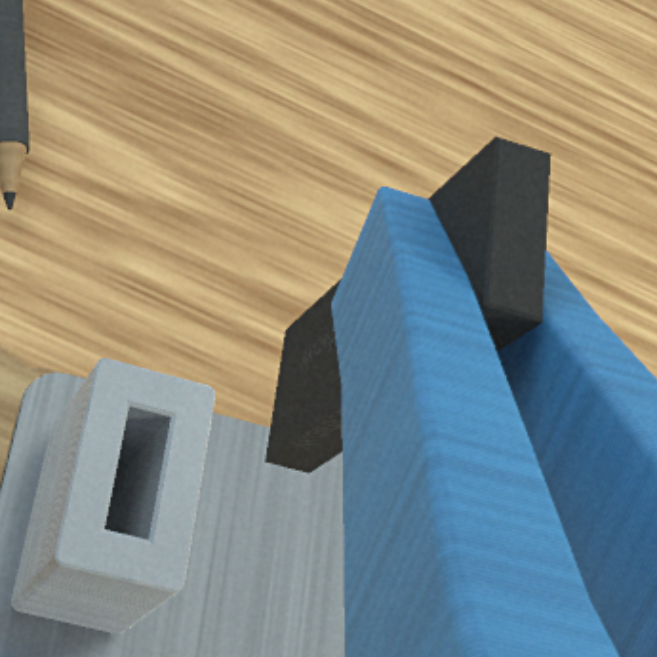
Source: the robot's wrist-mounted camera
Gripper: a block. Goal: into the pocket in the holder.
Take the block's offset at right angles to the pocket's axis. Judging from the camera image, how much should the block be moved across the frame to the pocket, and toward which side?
14 mm toward the left

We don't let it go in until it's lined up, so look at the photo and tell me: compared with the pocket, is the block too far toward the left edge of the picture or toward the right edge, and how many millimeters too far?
Toward the right edge, 14 mm

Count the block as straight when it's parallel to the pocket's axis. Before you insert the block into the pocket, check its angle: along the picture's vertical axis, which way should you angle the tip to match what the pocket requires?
Down

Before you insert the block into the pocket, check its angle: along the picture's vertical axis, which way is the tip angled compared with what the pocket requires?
Up

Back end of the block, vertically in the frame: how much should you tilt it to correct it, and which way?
2.9°, up
